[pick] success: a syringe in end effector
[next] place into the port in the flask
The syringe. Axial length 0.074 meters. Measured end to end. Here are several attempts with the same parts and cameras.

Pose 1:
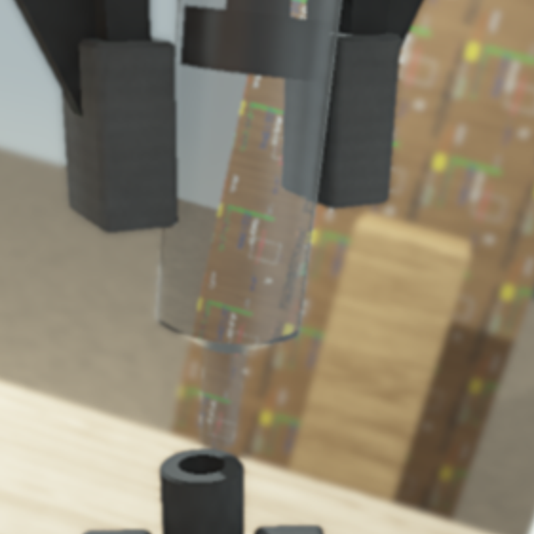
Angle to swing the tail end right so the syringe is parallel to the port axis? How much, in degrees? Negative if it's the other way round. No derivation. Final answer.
-6
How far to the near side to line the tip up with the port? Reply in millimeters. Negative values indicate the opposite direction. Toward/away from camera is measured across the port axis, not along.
3
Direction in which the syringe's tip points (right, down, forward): [-0.11, 0.91, 0.39]

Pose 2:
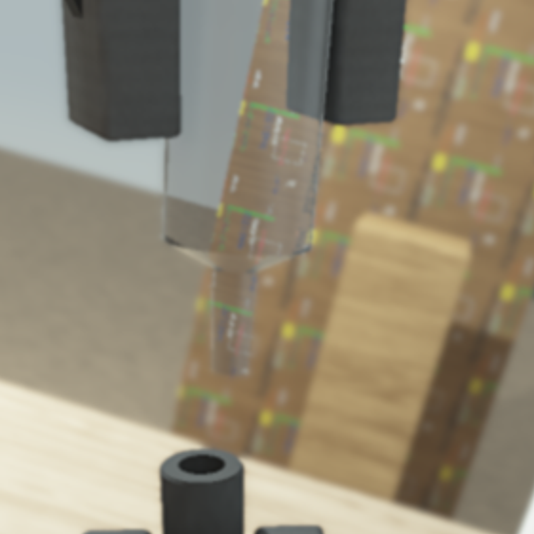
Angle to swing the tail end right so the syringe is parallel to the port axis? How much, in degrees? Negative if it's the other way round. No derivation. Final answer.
-4
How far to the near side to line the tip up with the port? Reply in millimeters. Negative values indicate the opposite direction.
2
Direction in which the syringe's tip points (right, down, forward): [-0.07, 0.93, 0.35]

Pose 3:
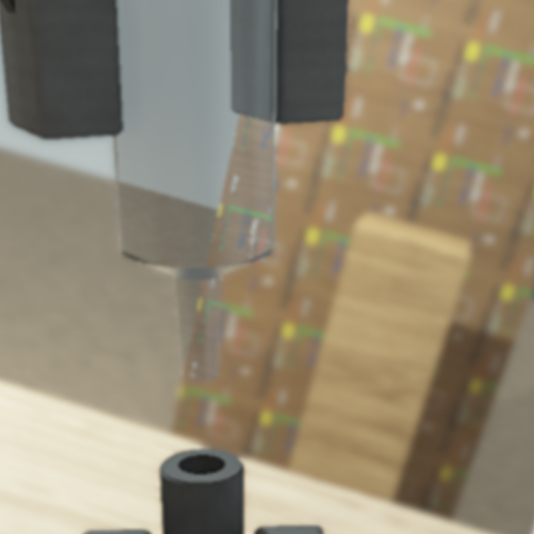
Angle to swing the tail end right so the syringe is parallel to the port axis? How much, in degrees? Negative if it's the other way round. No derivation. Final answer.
0
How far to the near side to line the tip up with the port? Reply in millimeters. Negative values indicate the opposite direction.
0
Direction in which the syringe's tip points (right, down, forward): [-0.01, 0.90, 0.44]

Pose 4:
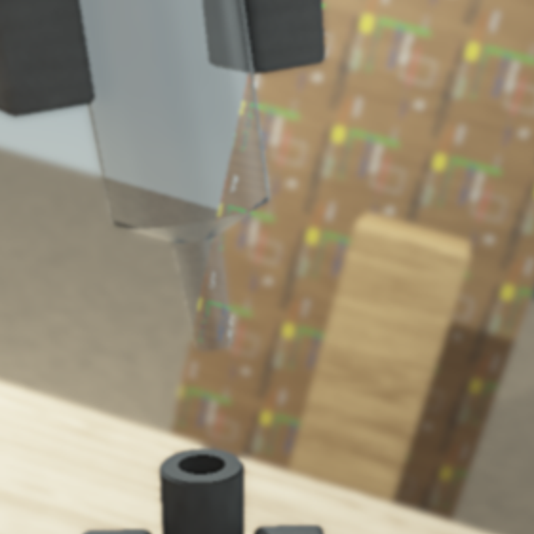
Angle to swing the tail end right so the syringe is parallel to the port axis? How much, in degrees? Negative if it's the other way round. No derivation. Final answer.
8
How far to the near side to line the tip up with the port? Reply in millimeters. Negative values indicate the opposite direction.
-4
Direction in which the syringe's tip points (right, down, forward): [0.14, 0.90, 0.40]

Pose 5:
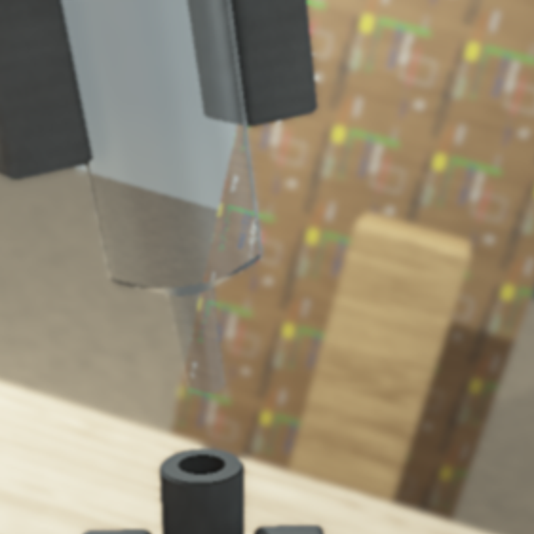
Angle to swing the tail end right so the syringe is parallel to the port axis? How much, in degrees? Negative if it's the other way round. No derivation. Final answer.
8
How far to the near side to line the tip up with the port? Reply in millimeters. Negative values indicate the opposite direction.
-2
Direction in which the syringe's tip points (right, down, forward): [0.13, 0.87, 0.47]

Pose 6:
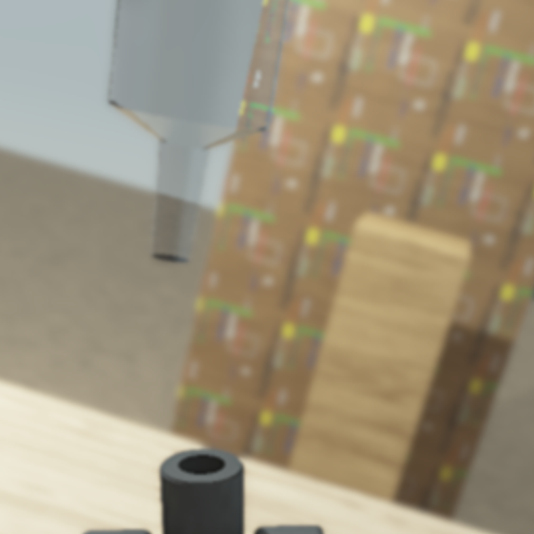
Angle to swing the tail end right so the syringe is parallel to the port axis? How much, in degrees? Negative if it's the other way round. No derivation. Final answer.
-9
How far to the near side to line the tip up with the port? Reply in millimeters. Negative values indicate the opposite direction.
-1
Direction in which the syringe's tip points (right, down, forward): [-0.16, 0.91, 0.37]

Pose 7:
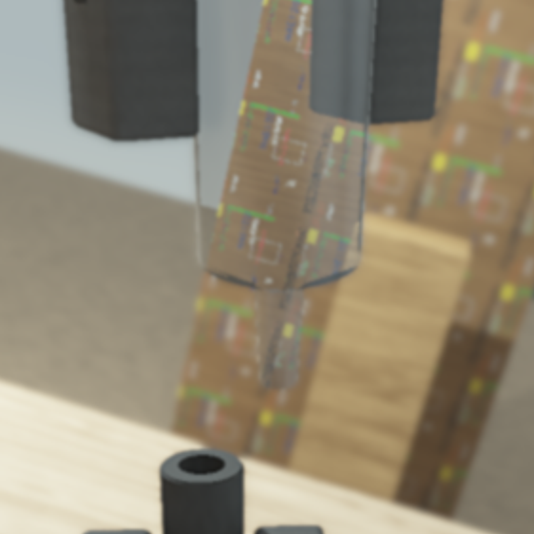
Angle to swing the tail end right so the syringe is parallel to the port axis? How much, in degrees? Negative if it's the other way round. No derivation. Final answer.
1
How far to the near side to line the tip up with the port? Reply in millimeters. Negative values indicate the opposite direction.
-5
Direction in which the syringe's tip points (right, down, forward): [0.00, 0.82, 0.57]

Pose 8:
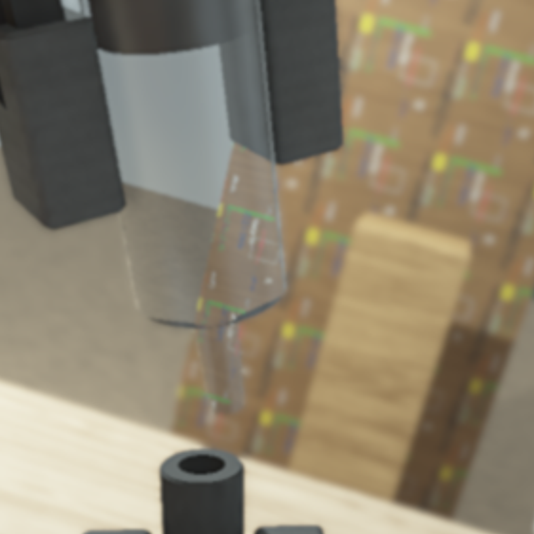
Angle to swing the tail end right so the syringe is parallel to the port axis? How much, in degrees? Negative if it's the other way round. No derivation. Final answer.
7
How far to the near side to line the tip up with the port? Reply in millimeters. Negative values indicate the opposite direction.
2
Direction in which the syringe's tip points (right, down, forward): [0.10, 0.81, 0.58]
